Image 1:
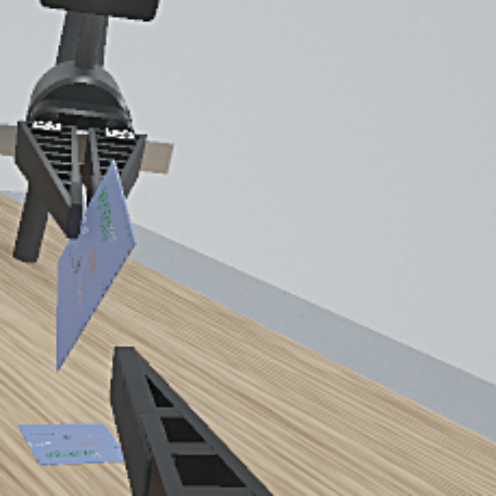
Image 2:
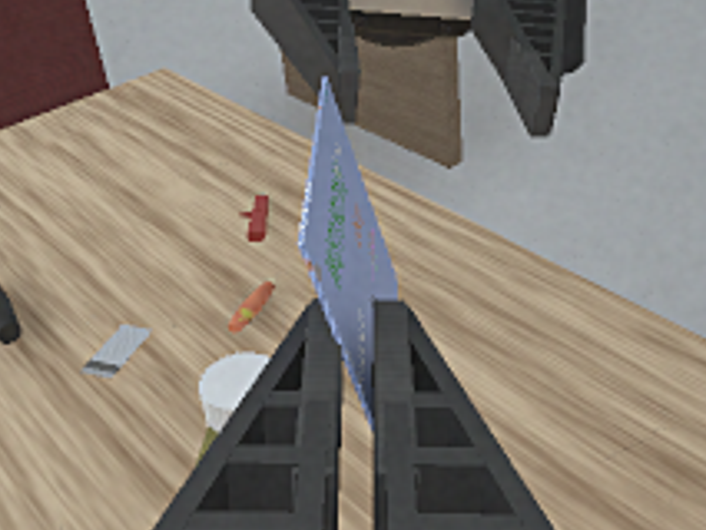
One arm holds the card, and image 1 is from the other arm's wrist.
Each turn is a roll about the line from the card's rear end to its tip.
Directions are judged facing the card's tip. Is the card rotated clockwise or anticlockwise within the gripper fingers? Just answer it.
clockwise
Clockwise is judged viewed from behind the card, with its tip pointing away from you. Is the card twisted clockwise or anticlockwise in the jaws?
anticlockwise
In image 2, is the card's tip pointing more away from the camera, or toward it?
away
